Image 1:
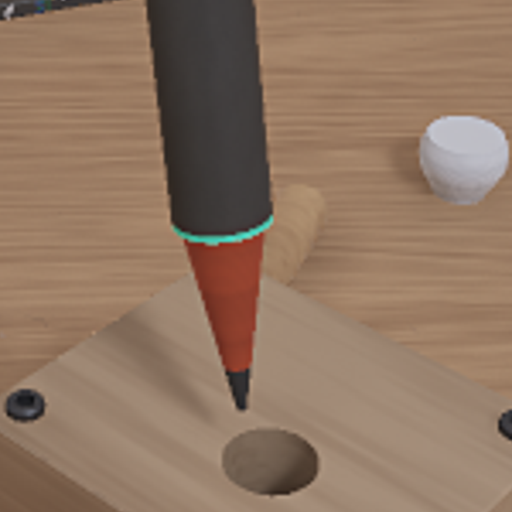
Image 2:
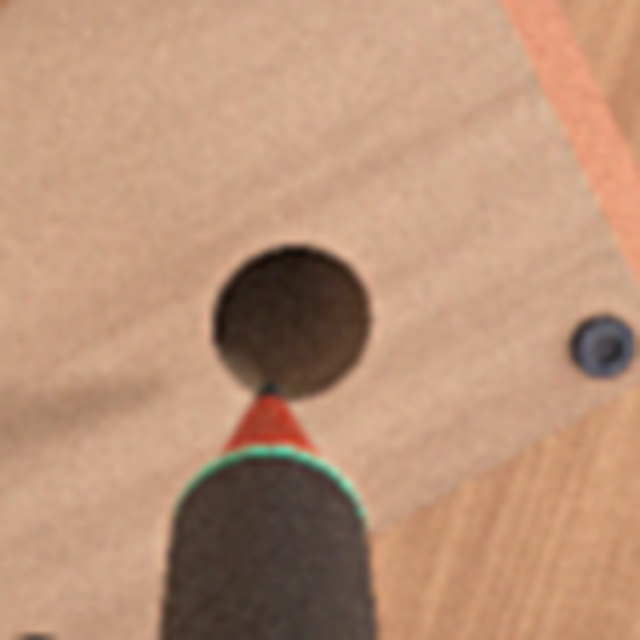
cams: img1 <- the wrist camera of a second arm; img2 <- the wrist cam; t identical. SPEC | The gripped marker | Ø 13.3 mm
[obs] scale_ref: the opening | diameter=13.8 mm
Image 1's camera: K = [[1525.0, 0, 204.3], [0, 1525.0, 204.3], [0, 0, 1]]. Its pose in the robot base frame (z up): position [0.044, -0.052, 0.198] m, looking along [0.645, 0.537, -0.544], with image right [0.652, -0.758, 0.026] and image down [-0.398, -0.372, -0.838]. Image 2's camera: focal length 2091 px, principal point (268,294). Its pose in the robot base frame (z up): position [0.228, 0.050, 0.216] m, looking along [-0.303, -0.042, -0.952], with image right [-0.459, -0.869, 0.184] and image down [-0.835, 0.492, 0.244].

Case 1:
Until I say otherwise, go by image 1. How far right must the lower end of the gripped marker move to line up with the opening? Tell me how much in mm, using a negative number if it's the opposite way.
4

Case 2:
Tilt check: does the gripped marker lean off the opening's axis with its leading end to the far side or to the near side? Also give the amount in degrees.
8° to the near side

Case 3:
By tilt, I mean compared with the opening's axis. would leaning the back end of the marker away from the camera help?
no

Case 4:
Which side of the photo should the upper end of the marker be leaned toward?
The right.

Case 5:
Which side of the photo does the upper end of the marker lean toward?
The left.

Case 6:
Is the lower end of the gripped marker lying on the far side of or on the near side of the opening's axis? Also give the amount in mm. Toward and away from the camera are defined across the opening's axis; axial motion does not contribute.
2 mm to the far side

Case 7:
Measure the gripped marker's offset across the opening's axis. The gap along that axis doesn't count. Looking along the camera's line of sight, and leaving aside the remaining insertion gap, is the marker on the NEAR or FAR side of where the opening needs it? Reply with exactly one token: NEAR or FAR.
FAR
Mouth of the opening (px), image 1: (270,461)
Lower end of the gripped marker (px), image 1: (241,408)
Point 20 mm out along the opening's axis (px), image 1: (277,347)
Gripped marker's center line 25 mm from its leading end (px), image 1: (225,246)
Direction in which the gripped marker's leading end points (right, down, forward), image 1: [0.10, 0.91, 0.41]
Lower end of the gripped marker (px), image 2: (268,389)
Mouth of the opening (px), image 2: (292,323)
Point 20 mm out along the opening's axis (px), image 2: (345,392)
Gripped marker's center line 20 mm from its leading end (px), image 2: (268,487)
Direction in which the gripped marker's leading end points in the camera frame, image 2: [0.00, -0.31, 0.95]
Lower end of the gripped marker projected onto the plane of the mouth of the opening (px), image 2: (251,362)
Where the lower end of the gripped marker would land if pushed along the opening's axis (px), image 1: (239,450)

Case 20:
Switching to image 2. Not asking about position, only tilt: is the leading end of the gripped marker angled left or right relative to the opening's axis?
Right

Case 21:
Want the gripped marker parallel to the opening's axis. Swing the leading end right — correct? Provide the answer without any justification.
No
